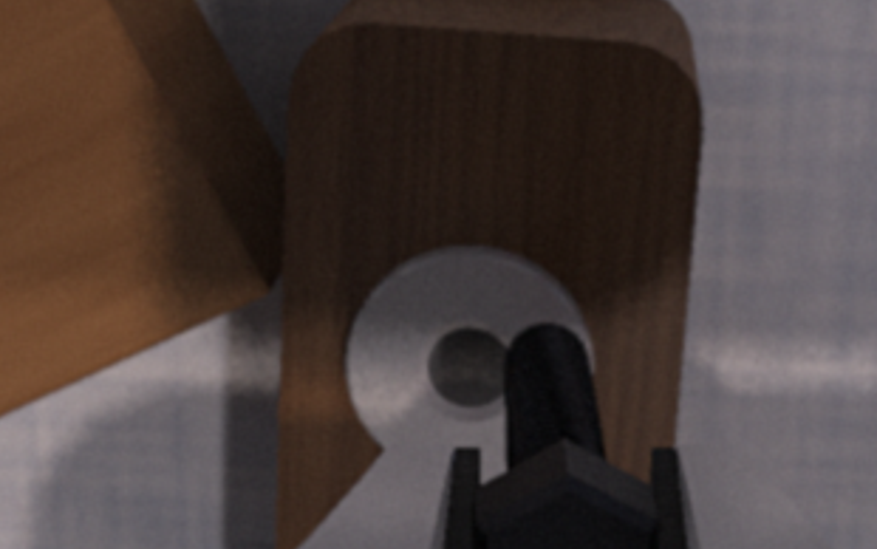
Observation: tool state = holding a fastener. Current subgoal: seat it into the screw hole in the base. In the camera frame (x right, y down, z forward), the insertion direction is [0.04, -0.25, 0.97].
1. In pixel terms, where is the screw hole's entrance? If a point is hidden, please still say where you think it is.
(469, 371)

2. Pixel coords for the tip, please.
(546, 361)

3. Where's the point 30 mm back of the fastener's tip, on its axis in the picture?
(560, 497)

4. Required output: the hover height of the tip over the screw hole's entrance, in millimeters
8 mm

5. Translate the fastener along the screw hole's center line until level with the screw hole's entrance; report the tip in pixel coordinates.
(550, 330)

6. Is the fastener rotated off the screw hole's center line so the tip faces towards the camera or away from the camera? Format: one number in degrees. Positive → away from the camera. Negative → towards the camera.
2.9

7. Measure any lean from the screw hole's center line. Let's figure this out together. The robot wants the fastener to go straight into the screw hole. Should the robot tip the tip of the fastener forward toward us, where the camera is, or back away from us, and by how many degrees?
Forward toward us, 2.9 degrees.

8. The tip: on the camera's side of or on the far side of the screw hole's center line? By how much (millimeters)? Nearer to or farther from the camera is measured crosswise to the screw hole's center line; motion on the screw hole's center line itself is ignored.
camera's side, 6 mm

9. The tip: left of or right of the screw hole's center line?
right

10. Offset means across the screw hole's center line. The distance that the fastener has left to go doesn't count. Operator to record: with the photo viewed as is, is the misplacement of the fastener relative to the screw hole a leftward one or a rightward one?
Rightward
